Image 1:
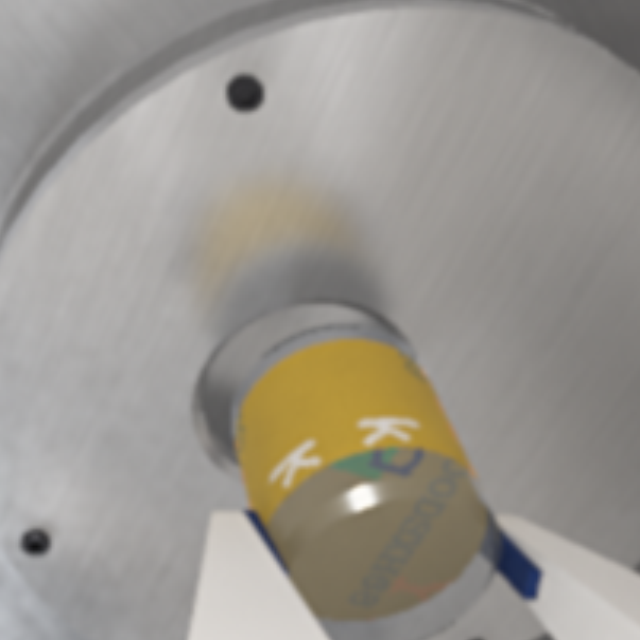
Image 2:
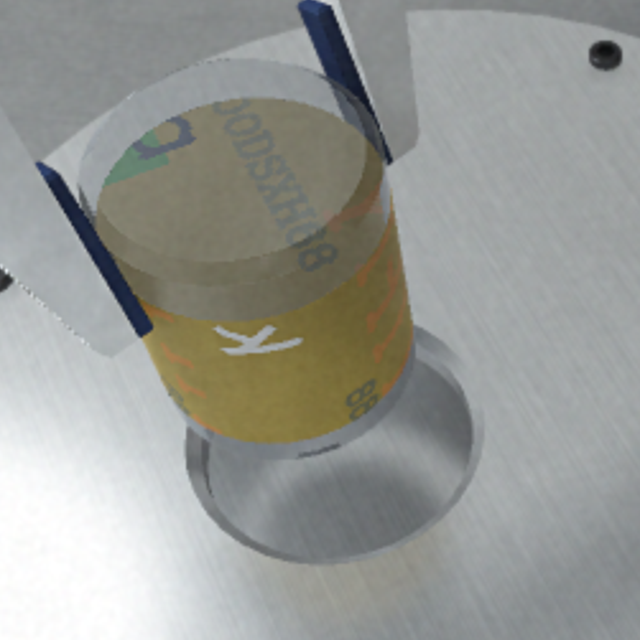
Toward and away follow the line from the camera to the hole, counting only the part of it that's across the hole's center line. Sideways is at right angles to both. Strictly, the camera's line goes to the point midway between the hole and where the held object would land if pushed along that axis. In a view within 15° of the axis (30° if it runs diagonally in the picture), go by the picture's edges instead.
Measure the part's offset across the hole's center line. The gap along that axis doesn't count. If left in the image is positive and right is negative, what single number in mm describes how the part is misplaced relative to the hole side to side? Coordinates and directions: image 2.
+3.2 mm

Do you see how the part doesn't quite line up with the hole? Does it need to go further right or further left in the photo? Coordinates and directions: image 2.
It needs to go further right.

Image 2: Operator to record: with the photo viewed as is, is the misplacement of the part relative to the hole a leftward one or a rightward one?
Leftward

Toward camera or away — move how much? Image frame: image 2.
7.0 mm toward the camera.
